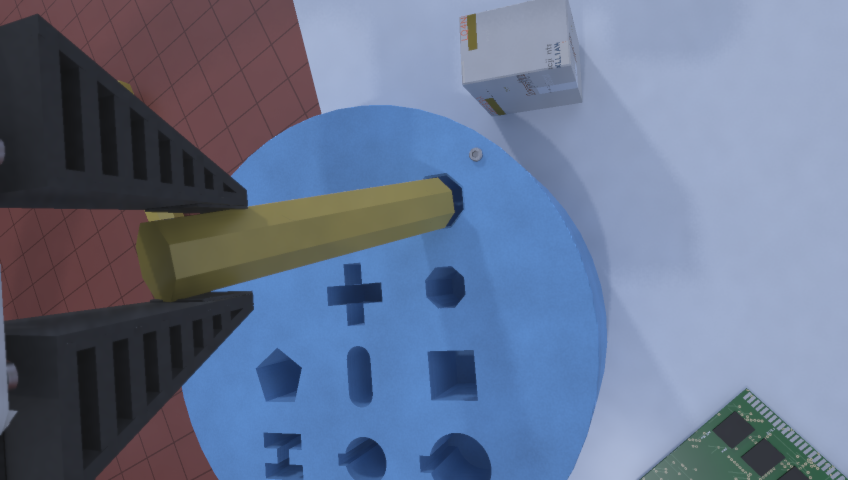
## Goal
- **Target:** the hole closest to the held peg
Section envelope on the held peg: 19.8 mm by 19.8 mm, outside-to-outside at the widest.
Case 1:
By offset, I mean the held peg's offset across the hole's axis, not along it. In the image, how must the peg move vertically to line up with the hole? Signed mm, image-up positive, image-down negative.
+1 mm
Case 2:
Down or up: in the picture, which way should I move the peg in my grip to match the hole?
up
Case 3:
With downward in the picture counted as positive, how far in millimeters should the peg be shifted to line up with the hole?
-1 mm
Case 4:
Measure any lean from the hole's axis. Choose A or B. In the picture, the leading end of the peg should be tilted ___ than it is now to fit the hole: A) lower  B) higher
A
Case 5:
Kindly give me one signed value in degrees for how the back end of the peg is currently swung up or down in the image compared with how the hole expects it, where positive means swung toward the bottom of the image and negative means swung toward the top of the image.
+18.7°
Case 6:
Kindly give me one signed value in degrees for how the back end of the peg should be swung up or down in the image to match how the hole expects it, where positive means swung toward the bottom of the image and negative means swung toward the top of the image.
-18.7°
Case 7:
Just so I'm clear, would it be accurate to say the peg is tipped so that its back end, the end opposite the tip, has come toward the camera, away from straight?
No
